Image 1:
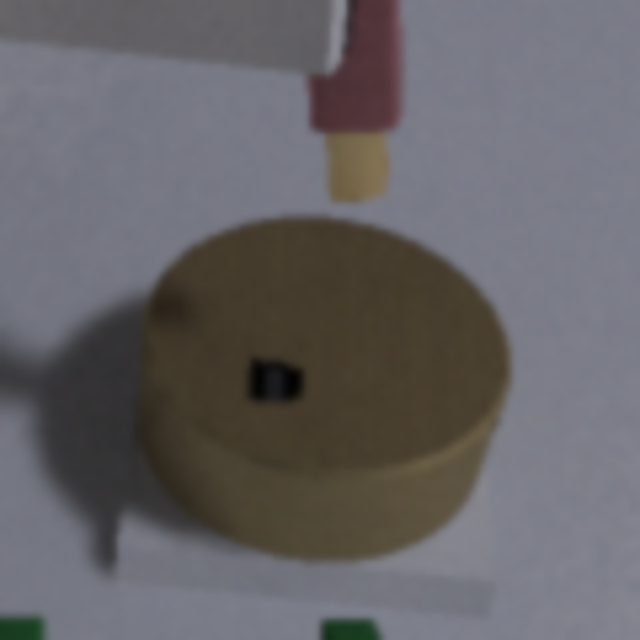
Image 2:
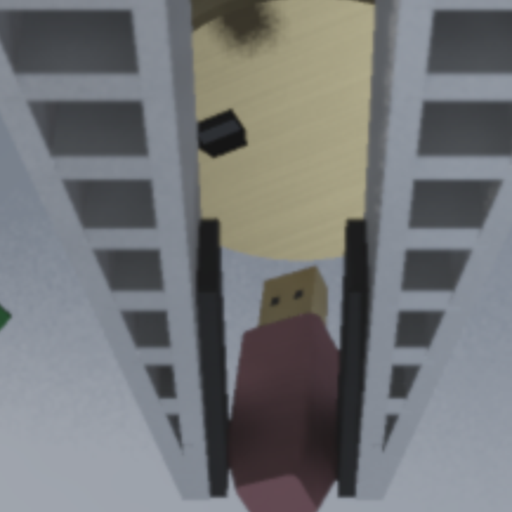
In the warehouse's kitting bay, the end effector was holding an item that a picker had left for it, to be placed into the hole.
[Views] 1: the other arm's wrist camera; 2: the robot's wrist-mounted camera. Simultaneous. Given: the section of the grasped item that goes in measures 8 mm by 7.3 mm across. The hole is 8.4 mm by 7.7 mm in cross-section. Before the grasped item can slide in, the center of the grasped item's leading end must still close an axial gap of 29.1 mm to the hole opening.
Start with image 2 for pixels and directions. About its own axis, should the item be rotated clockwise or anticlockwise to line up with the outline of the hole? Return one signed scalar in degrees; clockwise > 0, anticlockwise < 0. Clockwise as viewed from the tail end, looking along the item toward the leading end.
-2
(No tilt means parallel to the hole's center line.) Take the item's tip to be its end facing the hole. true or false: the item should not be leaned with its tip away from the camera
true
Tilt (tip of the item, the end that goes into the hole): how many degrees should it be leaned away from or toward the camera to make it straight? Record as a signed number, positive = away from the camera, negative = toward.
-9°
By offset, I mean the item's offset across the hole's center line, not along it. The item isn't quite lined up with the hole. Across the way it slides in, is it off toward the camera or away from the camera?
away
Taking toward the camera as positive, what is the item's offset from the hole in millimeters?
-2.6 mm
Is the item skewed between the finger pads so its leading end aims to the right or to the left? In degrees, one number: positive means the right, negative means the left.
5
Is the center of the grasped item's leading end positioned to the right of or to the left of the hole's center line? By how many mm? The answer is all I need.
Right, 11.4 mm
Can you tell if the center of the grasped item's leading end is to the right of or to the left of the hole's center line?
Right
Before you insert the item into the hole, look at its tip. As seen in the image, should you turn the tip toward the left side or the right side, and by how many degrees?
The left side, 6 degrees
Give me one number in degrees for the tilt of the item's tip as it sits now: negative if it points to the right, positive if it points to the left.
-6°
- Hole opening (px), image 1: [275, 381]
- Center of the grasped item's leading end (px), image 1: [359, 182]
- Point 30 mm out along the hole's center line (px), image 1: [302, 216]
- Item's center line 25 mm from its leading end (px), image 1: [353, 12]
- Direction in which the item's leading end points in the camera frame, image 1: [0.13, 0.65, 0.75]
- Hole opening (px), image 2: [218, 135]
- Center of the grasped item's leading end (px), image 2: [300, 290]
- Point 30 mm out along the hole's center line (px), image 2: [219, 284]
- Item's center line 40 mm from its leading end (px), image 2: [276, 500]
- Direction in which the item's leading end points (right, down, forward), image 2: [0.08, -0.73, 0.68]
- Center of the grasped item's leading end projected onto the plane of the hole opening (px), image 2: [293, 147]
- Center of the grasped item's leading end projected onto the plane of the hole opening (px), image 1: [327, 341]
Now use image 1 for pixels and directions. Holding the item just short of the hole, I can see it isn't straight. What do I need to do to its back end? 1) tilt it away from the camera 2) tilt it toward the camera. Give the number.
1
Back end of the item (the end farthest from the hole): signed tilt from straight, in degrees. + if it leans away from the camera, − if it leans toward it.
-3°
